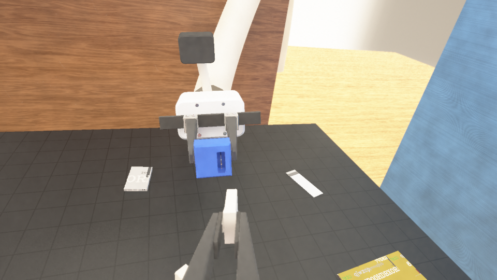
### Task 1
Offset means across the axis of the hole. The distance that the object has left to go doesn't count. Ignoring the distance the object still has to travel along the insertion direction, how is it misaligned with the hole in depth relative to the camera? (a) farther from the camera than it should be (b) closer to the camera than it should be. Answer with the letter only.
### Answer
a

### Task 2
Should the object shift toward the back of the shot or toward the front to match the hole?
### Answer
Toward the front

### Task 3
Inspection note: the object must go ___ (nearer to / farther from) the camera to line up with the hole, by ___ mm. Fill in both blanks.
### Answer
Nearer to, 3.2 mm

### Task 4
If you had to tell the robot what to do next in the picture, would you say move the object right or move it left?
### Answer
I'd say move it left.

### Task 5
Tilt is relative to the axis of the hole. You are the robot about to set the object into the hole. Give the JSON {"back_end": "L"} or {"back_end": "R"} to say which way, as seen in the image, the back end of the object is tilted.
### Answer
{"back_end": "L"}

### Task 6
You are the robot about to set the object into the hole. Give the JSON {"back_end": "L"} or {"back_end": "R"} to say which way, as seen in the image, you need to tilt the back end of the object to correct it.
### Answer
{"back_end": "R"}

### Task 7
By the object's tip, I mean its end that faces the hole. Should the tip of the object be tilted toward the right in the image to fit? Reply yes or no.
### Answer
no
